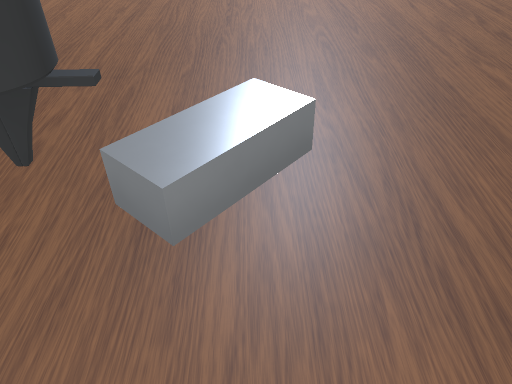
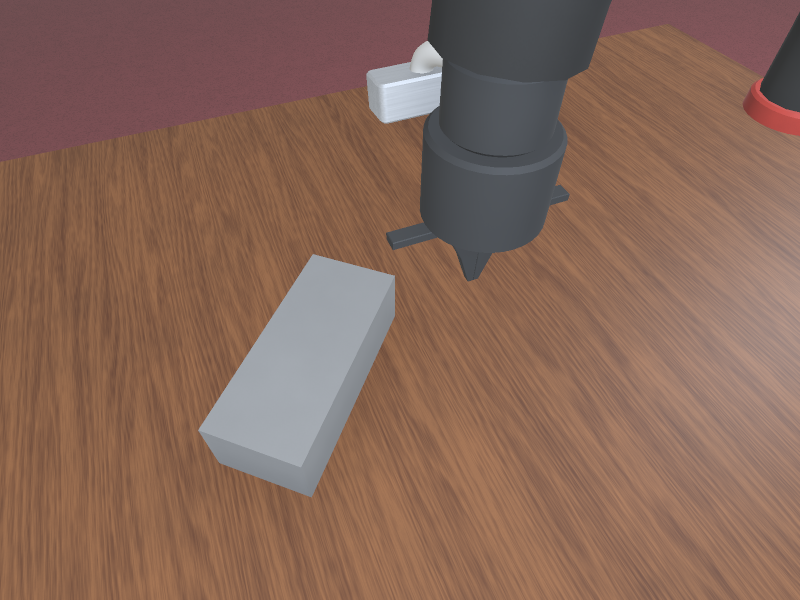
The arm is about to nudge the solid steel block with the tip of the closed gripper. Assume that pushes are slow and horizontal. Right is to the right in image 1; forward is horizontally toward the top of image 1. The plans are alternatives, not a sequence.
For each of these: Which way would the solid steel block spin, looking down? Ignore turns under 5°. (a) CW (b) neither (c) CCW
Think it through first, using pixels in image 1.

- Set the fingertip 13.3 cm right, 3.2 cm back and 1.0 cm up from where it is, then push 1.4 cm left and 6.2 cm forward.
Center of mass: (219, 149)
Path: (230, 178) to (214, 124)
Looking along the push, its line passes 0.1 cm left of the center of mass.
The fingertip meets that side 36° from head-on, so it slides along it, and the force ends up left of the center of mass.
That turns it clockwise.
Answer: a

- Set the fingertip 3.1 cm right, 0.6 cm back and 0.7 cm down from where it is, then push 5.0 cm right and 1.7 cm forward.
Center of mass: (219, 149)
Path: (72, 178) to (156, 162)
Looking along the push, its line passes 0.2 cm left of the center of mass.
The fingertip meets that side 61° from head-on, so it slides along it, and the force ends up right of the center of mass.
That turns it counterclockwise.
Answer: c
